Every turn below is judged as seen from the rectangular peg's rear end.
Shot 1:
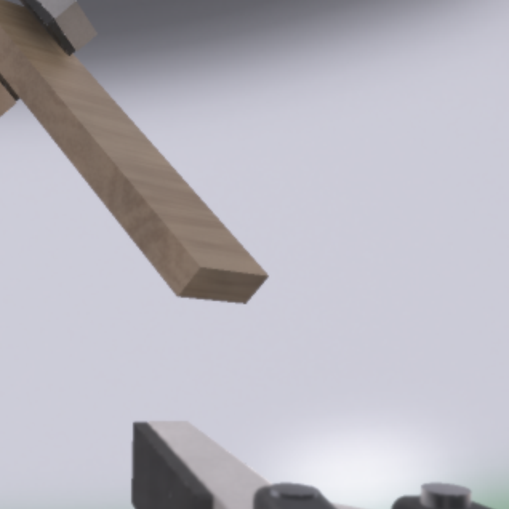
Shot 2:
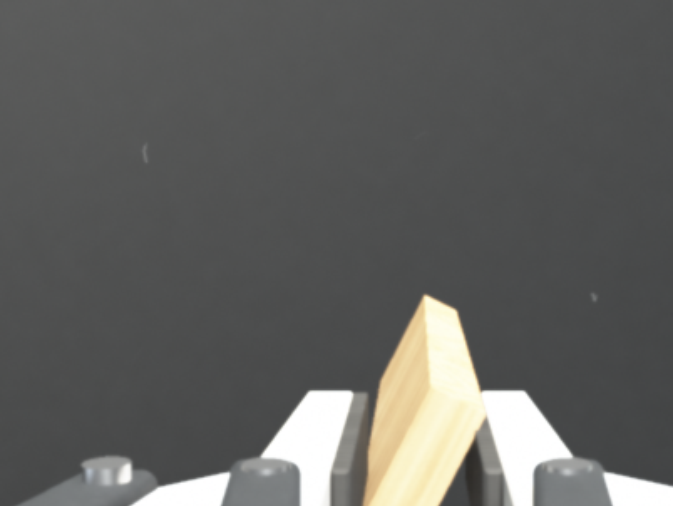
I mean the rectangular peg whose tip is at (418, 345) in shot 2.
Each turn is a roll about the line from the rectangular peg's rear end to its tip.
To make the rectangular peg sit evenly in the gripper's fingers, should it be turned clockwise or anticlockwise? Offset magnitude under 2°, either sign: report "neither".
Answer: Anticlockwise

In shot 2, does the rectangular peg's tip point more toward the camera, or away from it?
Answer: Away
